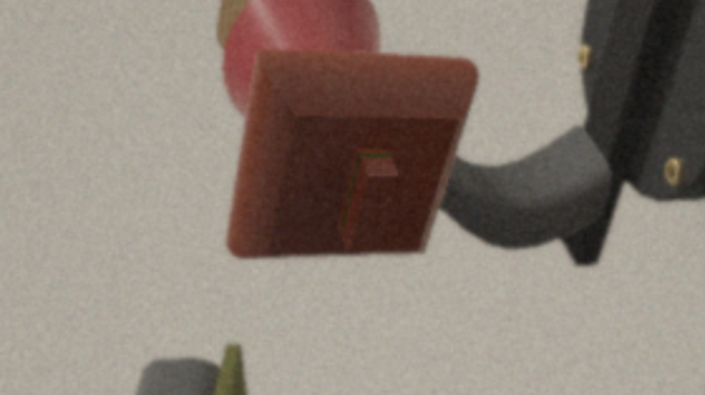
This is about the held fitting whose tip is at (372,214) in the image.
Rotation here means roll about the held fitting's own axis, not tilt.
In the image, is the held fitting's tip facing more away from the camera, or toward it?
Toward
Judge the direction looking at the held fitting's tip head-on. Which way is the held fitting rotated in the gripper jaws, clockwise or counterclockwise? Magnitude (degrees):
Clockwise, 4 degrees
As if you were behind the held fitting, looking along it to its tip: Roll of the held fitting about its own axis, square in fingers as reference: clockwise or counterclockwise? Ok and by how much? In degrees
Counterclockwise, 4 degrees
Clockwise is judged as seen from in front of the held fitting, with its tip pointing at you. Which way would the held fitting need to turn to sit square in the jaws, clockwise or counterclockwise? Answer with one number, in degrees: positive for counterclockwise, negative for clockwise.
4
